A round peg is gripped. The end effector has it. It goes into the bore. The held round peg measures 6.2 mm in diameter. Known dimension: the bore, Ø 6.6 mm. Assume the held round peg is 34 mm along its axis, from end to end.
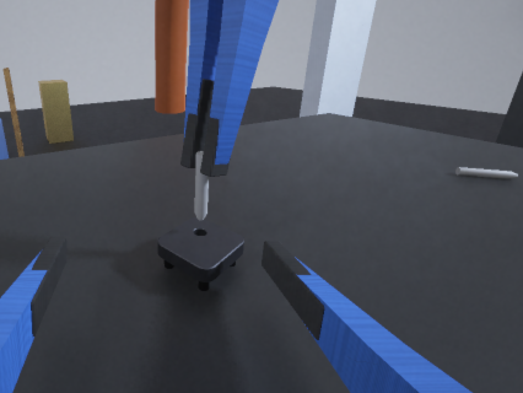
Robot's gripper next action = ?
It's lined up and straight, so guide it straight in.
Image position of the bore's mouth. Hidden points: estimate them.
(200, 231)
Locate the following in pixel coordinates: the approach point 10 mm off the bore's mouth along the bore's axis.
(200, 214)
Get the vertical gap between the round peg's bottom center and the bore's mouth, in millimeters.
7.5 mm
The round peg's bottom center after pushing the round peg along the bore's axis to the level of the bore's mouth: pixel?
(200, 231)
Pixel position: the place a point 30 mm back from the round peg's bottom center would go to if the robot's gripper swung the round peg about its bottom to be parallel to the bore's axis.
(202, 162)
